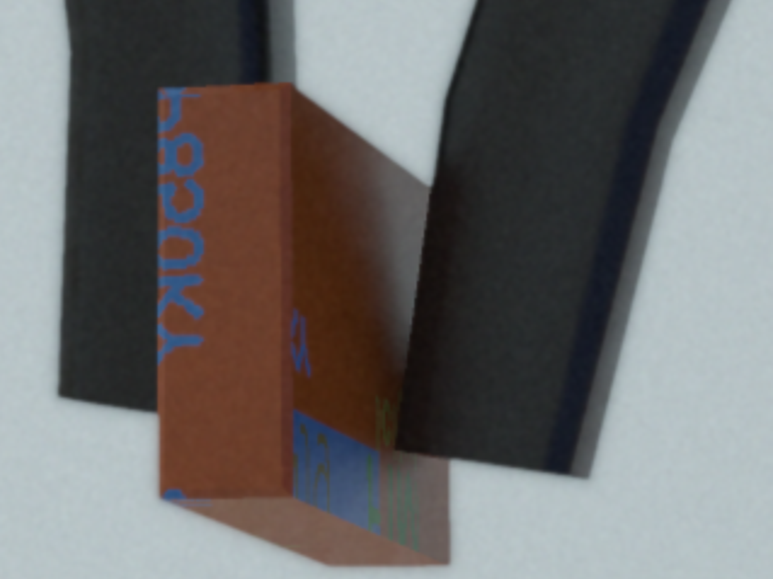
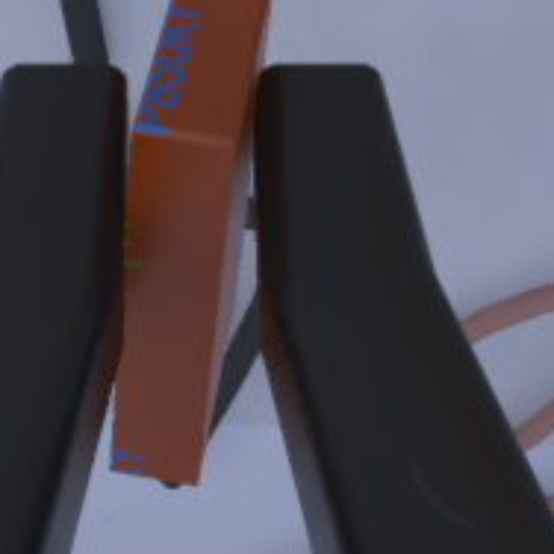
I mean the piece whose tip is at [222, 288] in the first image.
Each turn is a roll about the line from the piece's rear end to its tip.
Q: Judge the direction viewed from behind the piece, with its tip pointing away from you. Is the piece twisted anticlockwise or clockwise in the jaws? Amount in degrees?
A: clockwise, 9.3°
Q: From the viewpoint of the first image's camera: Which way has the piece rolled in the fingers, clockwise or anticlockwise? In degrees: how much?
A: anticlockwise, 9.3°
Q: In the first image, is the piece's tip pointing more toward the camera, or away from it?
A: toward
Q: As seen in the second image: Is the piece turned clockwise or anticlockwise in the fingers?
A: clockwise
